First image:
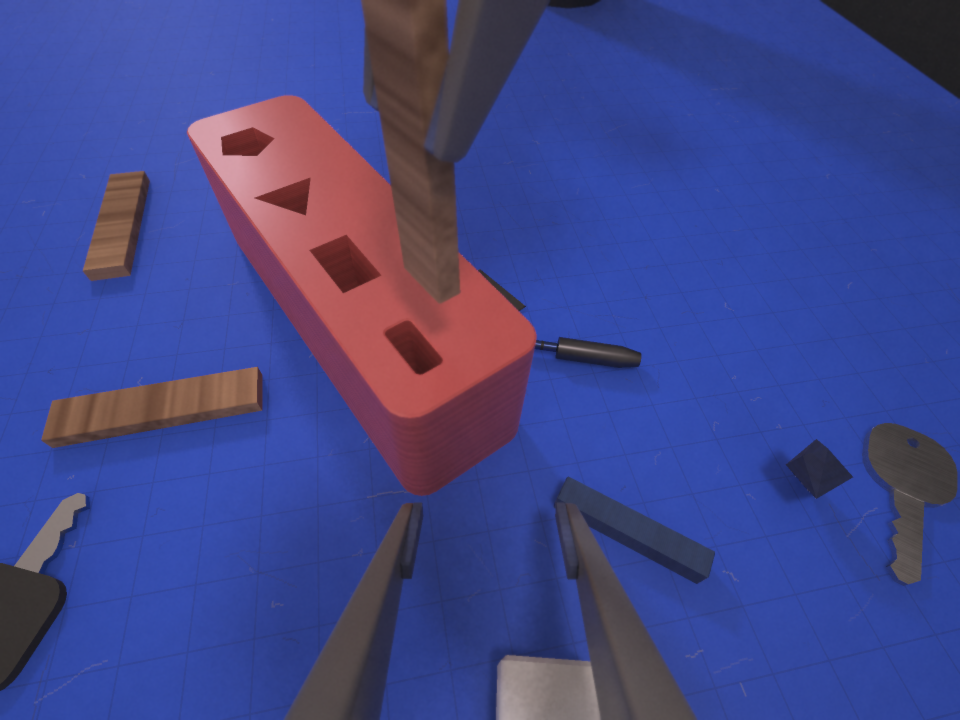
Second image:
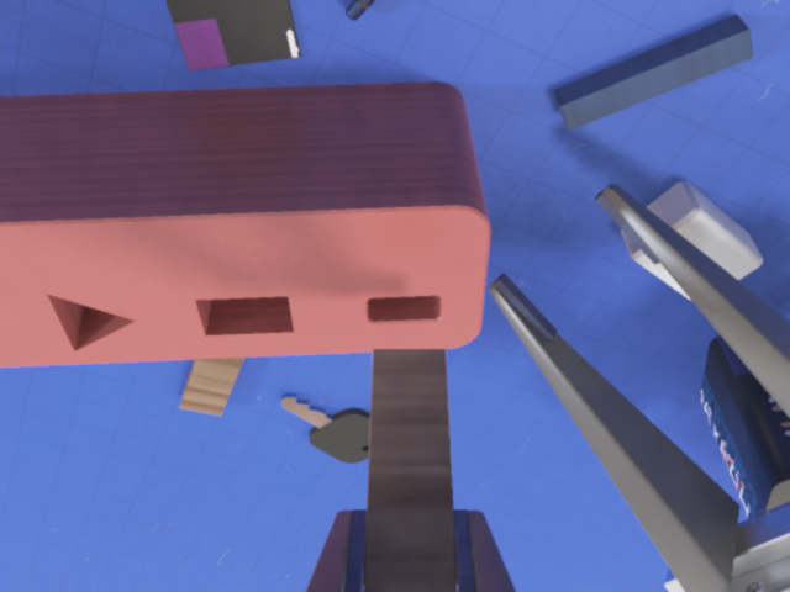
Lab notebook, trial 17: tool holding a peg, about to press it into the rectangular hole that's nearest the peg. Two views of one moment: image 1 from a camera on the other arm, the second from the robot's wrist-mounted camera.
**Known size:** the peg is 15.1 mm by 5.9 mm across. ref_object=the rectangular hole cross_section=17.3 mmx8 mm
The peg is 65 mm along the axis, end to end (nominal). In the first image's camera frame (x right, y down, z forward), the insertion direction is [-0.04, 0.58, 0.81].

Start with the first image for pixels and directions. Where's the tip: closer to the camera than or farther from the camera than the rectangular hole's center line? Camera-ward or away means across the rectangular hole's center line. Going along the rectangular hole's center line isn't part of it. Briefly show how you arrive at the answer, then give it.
The first image: tip at (431, 279), rectangular hole at (413, 345)
The second image: tip at (409, 358), rectangular hole at (404, 310)
Let g be the gap along the axis, d the offset away from the first image's camera, and s the offset to the right in the first image
s ≈ 5.8 mm
In the first image it looks 14.5 mm out along the axis: 0.61 g + 0.79 d - 0.03 s = 14.5
In the second image it looks 10.1 mm out along the axis: 0.73 g - 0.36 d - 0.59 s = 10.1
Solving: g = 20.0 mm, d = 3.1 mm
Final answer: Farther

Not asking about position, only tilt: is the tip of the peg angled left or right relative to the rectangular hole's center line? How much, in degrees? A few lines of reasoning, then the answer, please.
Tip at (431, 279)
50 mm back along its center line: (405, 36)
If it were straight, that would be at (417, 41)
The difference has a component of 11.5 px left
At about 6.69 px/mm, that's 11.5 / 6.69 = 1.7 mm
Its rear end leans asin(1.7 / 50) = 2° that way, so its tip points right
Final answer: 2° right

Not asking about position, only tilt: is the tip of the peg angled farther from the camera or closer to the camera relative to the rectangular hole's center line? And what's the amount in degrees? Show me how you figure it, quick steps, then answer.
Tip at (431, 279)
50 mm back along its center line: (405, 36)
If it were straight, that would be at (417, 41)
The difference has a component of 5.8 px farther from the camera
At about 2.99 px/mm, that's 5.8 / 2.99 = 1.9 mm
Its rear end leans asin(1.9 / 50) = 2° that way, so its tip points closer to the camera
Final answer: 2° closer

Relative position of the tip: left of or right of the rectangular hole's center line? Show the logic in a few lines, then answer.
Tip at (431, 279), rectangular hole at (413, 345)
Gap along the axis ≈ 20.1 mm
Pushed straight in, it lands at (434, 334)
Its miss has a component of 22.4 px right
Scale that way ≈ 3.88 px/mm
Offset = 22.4 / 3.88 = 5.8 mm
Final answer: Right

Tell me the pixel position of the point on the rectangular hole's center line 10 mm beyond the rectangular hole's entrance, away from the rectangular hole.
(410, 320)

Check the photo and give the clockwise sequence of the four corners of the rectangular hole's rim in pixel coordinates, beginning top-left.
(382, 331), (408, 317), (445, 360), (418, 375)

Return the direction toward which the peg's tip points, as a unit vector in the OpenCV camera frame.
[0.00, 0.61, 0.79]

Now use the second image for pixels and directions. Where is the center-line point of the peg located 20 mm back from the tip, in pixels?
(409, 439)

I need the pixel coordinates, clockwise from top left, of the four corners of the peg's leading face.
(372, 349), (446, 348), (445, 366), (373, 367)

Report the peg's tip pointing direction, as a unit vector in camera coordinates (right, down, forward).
[0.01, -0.72, 0.69]

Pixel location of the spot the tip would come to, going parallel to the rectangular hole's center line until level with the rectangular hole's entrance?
(404, 290)

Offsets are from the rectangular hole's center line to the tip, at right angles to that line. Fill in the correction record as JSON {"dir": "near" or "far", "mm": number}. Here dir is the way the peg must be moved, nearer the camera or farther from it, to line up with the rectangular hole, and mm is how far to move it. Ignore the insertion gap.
{"dir": "far", "mm": 6.6}

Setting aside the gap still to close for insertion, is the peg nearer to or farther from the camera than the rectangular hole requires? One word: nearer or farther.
nearer
